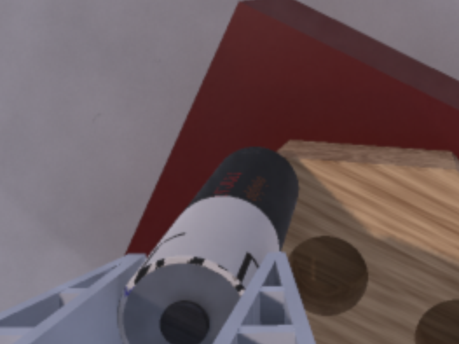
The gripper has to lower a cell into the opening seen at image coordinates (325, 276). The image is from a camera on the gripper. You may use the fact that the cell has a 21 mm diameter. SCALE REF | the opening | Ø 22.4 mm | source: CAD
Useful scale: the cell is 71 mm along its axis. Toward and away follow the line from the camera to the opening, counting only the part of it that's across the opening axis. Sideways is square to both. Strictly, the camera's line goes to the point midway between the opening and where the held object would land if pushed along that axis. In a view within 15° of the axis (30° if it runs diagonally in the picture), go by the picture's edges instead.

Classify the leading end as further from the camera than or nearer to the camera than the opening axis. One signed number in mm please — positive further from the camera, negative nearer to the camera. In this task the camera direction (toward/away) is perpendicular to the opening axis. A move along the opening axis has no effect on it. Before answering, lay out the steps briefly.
Leading end at (256, 187), opening at (325, 276)
Gap along the axis ≈ 8.8 mm
Pushed straight in, it lands at (263, 178)
Its miss has a component of 66.2 px nearer to the camera
Scale that way ≈ 3.65 px/mm
Offset = 66.2 / 3.65 = 18.1 mm
Final answer: -18.1
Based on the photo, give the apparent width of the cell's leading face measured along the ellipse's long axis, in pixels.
86 px
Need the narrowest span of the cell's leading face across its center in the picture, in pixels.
81 px
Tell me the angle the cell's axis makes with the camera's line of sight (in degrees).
19 deg
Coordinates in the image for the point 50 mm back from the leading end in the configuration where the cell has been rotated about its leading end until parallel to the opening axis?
(201, 267)
